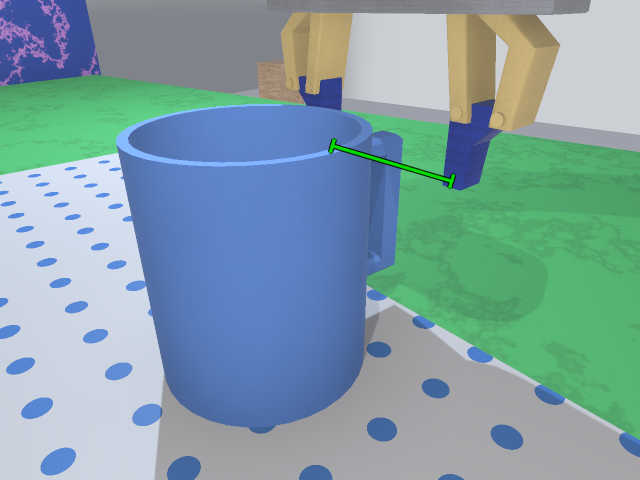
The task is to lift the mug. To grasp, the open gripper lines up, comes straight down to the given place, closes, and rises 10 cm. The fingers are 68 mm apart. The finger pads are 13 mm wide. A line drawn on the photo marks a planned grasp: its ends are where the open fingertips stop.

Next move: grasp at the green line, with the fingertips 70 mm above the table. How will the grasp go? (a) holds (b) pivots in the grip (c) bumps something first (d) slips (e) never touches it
a
